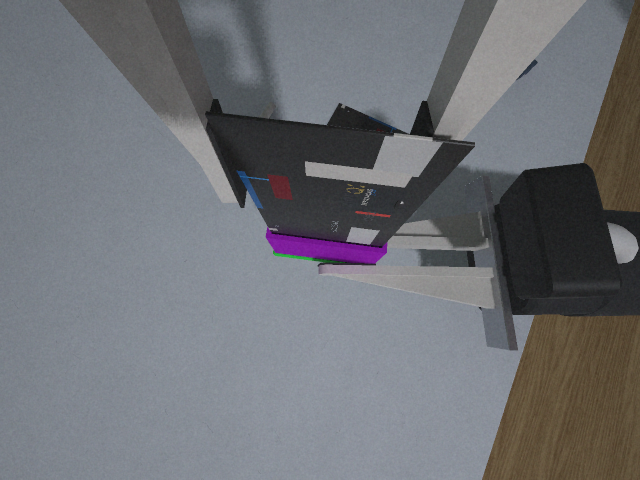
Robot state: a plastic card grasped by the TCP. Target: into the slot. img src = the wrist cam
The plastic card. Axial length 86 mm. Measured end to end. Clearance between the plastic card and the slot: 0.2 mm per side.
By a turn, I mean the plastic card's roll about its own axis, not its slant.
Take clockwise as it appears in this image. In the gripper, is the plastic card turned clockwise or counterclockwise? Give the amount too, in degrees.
Clockwise, 7 deg

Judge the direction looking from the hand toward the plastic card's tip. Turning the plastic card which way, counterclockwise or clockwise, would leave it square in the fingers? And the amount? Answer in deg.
Counterclockwise, 7 deg
